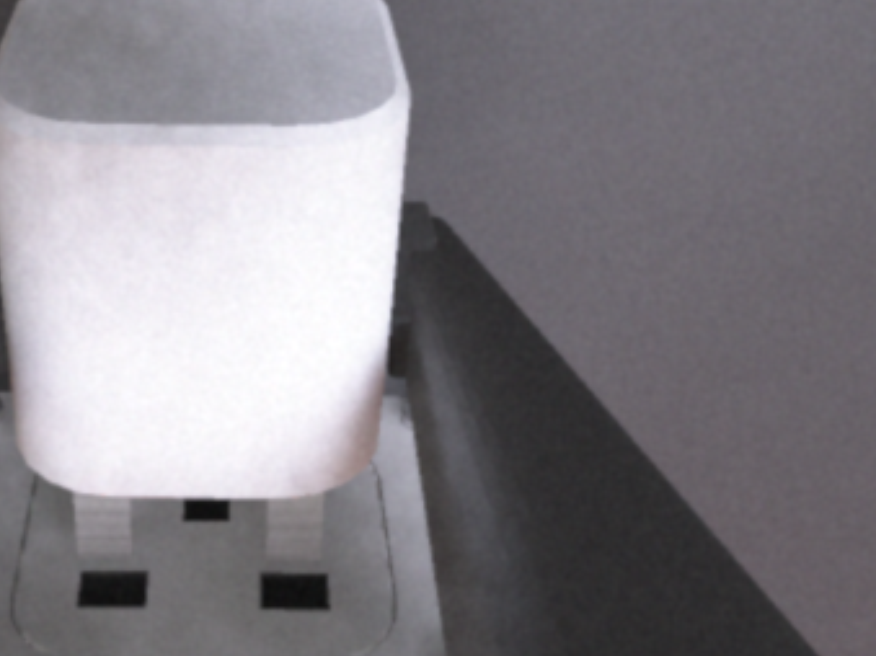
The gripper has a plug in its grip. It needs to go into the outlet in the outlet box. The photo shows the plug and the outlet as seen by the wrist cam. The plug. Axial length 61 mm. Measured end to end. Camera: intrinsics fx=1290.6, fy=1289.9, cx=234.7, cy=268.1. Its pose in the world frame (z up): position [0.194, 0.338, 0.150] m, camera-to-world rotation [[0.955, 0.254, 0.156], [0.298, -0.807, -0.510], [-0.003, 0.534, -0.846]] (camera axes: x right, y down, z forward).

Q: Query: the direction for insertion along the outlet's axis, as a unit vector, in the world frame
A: [0.29, -0.96, 0.00]

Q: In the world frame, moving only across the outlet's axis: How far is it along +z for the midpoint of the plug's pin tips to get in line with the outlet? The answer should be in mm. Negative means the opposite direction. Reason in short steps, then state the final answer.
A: Move right ≈ 0.5 mm, along [0.96, 0.29, -0.03]
Move farther from the camera ≈ -0.2 mm, along [-0.02, -0.01, -1.00]
z: 0.5 × -0.03 + -0.2 × -1.0 = 0.2 mm
Final answer: 0.2

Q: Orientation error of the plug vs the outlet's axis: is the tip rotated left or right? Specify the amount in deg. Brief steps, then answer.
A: Tip at (201, 495)
50 mm back along its center line: (200, 135)
If it were straight, that would be at (200, 135)
The difference has a component of 0.2 px left
At about 9.6 px/mm, that's 0.2 / 9.6 = 0.0 mm
Its rear end leans asin(0.0 / 50) = 0° that way
Final answer: 0 degrees

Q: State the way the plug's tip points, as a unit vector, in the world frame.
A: [0.29, -0.96, 0.00]

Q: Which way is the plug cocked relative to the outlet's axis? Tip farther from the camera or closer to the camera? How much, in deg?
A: 0 degrees
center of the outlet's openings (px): (205, 534)
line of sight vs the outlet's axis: 46 degrees
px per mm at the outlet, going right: 7.8
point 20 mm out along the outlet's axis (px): (205, 411)
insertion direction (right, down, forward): [-0.01, 0.85, 0.53]
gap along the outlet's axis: 6.5 mm
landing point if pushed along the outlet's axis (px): (201, 533)
